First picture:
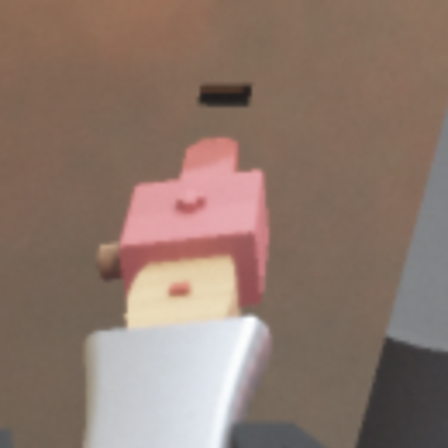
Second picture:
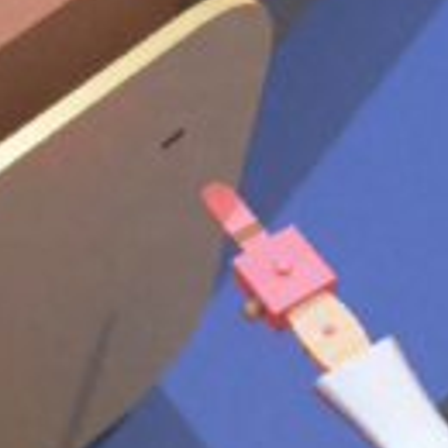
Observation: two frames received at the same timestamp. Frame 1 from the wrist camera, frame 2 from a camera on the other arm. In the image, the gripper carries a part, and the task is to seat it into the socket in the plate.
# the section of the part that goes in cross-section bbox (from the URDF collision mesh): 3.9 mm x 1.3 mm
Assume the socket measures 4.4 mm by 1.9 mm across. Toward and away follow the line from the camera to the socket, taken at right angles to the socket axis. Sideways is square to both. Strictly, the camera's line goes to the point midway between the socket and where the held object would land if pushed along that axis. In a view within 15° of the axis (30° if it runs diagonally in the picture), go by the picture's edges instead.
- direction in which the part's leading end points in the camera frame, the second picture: [-0.44, -0.71, 0.55]
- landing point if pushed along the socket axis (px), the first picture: (194, 98)
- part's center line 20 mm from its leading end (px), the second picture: (295, 294)

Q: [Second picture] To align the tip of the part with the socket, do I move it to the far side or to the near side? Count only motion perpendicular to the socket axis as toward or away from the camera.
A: far side

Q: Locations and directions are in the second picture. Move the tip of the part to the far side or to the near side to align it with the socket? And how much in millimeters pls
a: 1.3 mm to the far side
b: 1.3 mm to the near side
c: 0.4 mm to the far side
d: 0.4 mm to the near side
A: a
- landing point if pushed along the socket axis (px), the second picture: (160, 150)

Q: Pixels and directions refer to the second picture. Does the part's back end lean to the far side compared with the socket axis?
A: no

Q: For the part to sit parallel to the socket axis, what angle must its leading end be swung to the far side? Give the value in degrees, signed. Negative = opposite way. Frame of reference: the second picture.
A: -9.0

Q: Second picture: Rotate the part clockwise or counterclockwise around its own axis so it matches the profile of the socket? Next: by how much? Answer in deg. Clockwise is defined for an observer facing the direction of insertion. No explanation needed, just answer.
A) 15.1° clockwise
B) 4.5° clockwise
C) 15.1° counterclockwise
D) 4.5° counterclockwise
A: A
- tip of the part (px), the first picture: (214, 142)
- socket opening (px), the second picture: (172, 139)
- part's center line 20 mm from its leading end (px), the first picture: (192, 260)
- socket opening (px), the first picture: (224, 95)
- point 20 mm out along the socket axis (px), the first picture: (277, 203)
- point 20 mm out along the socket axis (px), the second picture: (287, 223)
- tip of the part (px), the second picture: (209, 187)

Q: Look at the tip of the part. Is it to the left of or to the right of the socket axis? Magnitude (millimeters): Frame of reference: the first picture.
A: 2.3 mm left

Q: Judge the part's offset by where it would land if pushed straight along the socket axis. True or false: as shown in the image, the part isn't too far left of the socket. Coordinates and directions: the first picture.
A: False
